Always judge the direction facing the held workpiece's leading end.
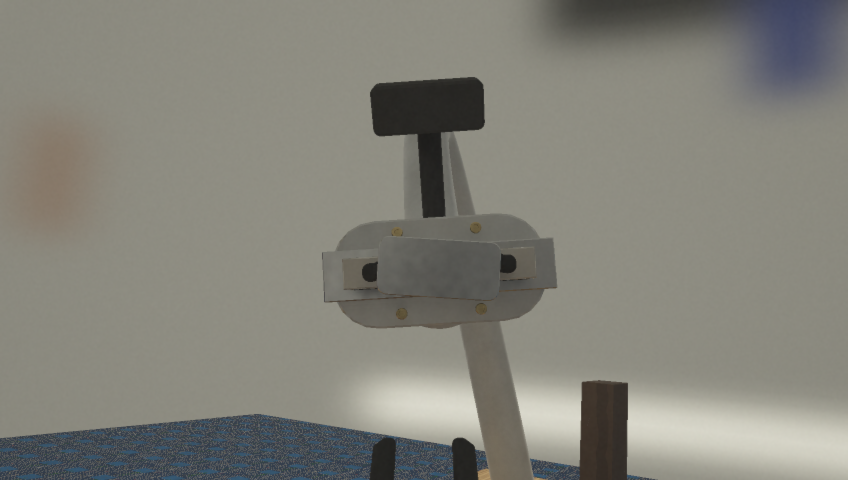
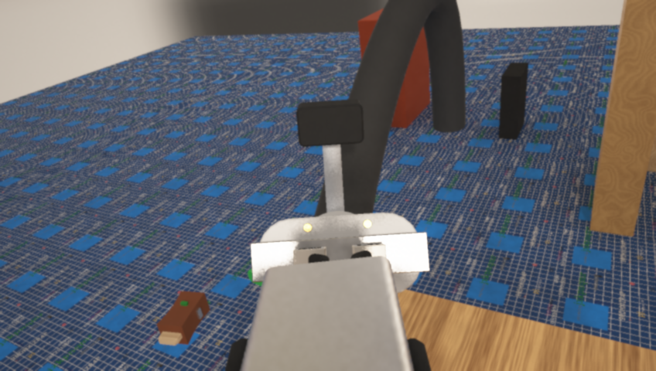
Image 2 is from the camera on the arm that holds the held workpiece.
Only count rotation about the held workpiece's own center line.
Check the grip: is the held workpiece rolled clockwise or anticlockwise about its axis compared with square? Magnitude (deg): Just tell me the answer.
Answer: Clockwise, 7°
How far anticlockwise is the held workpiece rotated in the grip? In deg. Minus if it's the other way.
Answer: -7
